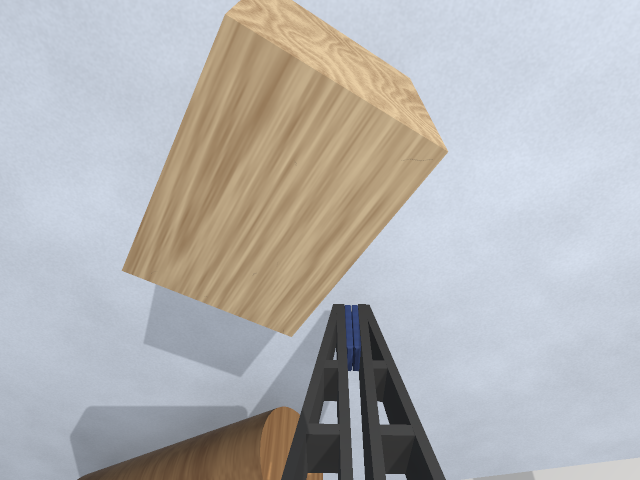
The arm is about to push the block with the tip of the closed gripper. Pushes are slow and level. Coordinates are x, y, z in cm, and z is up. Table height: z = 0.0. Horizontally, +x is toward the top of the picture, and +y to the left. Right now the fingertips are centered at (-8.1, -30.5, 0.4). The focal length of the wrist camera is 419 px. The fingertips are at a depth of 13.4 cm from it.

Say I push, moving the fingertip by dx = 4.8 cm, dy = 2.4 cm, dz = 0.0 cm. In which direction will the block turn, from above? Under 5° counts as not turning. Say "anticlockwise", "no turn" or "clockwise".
clockwise

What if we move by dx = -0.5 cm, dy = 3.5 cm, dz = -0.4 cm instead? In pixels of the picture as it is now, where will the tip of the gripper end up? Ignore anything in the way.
(244, 318)

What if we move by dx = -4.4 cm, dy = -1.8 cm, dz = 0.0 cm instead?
(392, 396)

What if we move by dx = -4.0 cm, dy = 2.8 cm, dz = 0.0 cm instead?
(271, 388)

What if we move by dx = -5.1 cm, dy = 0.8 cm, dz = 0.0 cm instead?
(323, 405)
